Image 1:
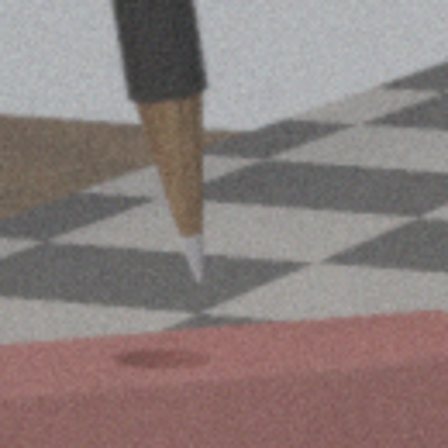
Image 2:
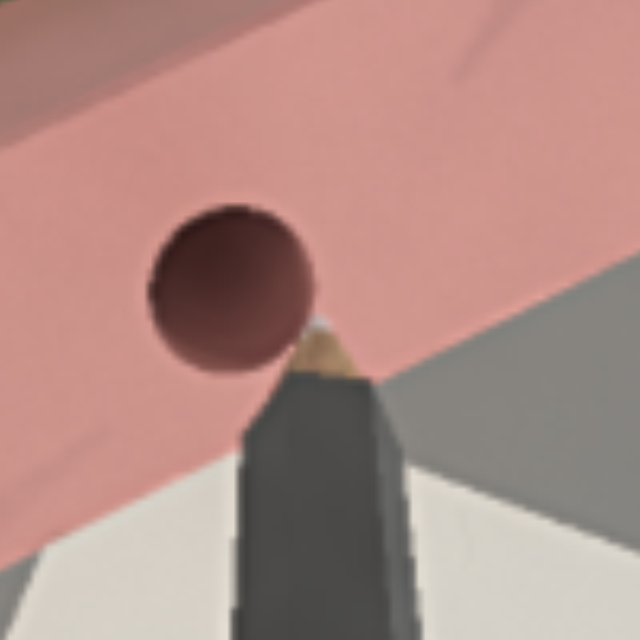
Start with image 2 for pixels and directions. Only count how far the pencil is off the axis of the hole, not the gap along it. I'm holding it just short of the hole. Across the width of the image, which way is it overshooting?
To the right.

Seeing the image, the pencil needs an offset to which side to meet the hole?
The left

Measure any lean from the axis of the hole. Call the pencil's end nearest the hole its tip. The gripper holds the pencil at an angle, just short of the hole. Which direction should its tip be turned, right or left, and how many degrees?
Left, 10 degrees

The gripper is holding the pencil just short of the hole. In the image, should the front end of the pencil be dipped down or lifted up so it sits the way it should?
down

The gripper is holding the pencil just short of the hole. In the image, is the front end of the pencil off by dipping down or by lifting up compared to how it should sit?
up

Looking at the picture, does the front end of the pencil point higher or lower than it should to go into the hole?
higher
